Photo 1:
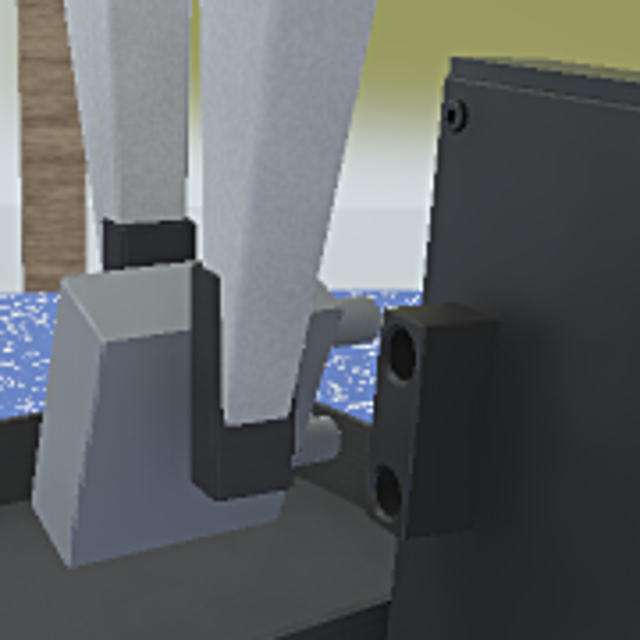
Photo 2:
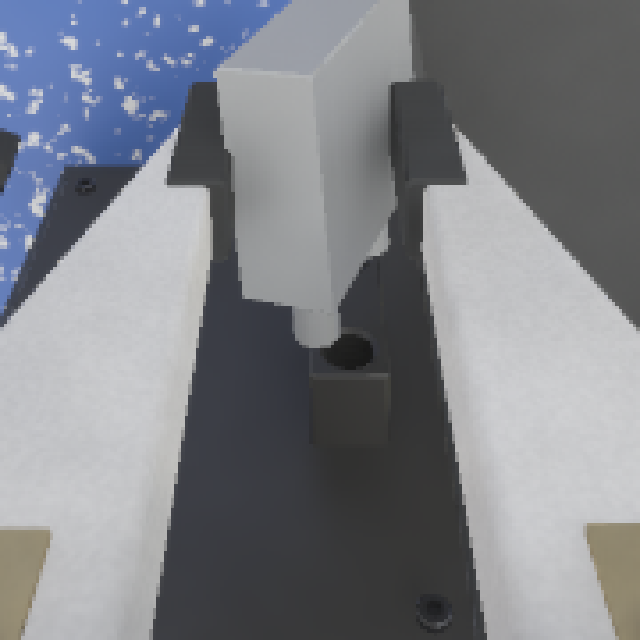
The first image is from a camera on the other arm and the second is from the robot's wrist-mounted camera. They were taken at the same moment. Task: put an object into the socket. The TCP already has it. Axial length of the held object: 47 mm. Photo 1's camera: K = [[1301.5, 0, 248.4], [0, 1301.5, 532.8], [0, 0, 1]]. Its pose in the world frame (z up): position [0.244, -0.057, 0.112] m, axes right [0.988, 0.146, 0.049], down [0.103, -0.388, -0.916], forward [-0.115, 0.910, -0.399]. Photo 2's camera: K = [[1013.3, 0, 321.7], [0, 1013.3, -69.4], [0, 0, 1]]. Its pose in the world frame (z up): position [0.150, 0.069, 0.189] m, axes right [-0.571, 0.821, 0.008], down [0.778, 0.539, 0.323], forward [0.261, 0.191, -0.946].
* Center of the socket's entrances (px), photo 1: (391, 425)
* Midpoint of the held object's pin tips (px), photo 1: (349, 379)
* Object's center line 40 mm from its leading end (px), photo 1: (109, 422)
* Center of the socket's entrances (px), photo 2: (346, 299)
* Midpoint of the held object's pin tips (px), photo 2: (344, 289)
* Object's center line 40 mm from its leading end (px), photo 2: (324, 57)
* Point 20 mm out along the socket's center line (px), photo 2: (347, 197)
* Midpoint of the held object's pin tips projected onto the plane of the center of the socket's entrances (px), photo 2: (344, 334)
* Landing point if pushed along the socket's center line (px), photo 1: (398, 374)
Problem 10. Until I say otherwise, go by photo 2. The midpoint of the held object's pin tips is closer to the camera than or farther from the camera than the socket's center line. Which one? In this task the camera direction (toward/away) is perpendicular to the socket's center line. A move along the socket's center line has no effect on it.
Closer
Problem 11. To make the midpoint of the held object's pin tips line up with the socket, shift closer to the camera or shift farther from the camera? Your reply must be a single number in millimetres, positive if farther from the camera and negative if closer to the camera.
8
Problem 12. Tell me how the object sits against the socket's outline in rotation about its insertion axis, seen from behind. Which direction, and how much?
Clockwise, 22.3 degrees
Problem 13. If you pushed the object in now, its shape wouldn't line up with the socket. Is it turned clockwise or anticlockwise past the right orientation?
It's turned clockwise past it.
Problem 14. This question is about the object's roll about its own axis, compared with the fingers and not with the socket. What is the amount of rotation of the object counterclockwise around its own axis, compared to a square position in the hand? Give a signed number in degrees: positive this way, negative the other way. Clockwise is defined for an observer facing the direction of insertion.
-22.4
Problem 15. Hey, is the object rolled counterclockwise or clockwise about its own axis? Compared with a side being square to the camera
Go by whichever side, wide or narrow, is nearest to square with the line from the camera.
Clockwise
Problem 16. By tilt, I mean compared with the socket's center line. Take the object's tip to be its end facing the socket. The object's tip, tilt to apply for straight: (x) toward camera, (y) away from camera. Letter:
y
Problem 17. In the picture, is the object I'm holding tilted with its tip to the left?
No
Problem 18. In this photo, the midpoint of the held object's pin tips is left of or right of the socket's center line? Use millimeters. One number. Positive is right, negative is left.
0
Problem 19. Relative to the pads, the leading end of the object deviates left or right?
Right
